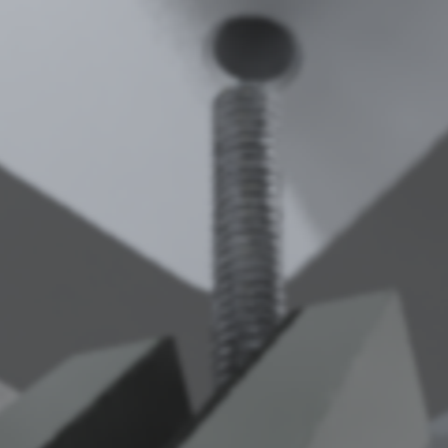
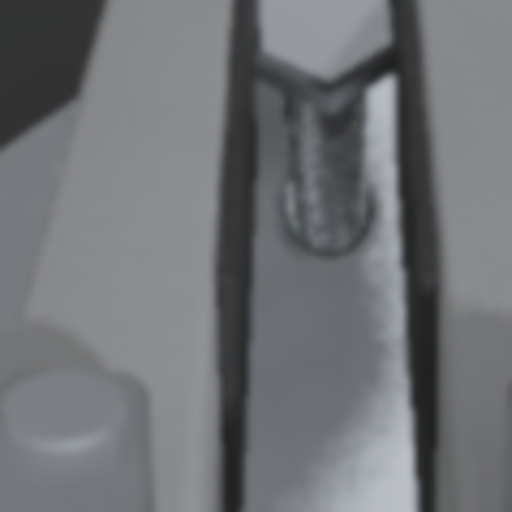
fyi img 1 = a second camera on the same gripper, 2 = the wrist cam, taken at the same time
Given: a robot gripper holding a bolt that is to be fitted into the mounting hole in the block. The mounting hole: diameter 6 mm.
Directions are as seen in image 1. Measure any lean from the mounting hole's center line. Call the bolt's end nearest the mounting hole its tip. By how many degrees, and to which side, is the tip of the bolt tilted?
9° to the left

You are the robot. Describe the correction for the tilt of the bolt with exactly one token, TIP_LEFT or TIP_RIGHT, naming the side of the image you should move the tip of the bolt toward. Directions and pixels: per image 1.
TIP_RIGHT

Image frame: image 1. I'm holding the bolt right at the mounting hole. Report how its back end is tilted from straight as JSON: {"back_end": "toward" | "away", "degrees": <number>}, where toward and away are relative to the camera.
{"back_end": "away", "degrees": 21}

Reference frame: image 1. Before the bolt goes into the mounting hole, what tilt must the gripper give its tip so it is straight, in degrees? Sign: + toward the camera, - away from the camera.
-21°
